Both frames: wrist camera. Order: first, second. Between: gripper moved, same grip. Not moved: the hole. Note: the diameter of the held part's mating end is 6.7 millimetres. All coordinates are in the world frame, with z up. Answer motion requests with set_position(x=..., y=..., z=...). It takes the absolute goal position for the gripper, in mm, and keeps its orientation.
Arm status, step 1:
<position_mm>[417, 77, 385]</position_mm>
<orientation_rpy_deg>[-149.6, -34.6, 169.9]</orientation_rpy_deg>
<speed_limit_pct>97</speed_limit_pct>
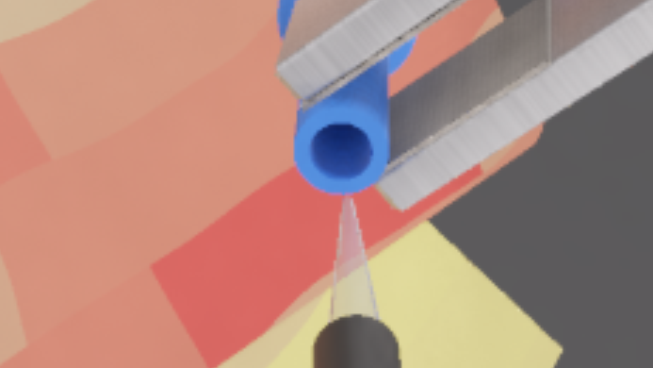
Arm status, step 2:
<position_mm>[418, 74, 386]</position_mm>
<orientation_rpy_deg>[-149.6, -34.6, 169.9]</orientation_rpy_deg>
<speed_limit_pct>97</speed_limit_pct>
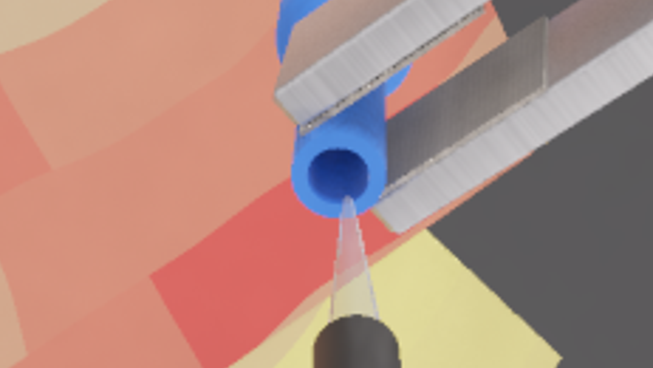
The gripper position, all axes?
[418, 74, 386]

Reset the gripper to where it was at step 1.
set_position(x=417, y=77, z=385)

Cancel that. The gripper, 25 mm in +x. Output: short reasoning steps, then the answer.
Now at [418, 74, 386]
Move by [25, 0, 0]
x: 418 + 25 = 443
y: 74 + 0 = 74
z: 386 + 0 = 386
So: set_position(x=443, y=74, z=386)
